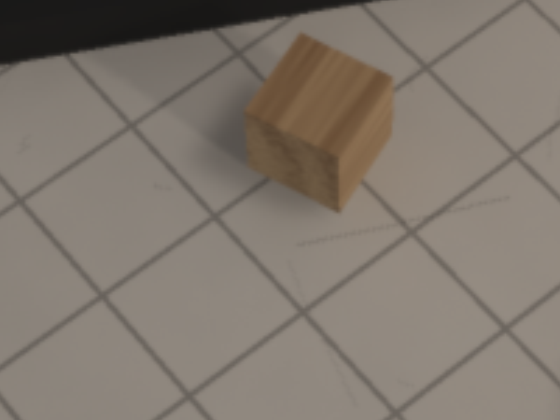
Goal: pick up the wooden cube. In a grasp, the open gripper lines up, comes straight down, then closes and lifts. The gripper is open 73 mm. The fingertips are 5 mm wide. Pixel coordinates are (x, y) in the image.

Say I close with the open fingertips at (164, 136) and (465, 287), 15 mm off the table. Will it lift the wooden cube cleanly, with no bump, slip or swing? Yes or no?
No
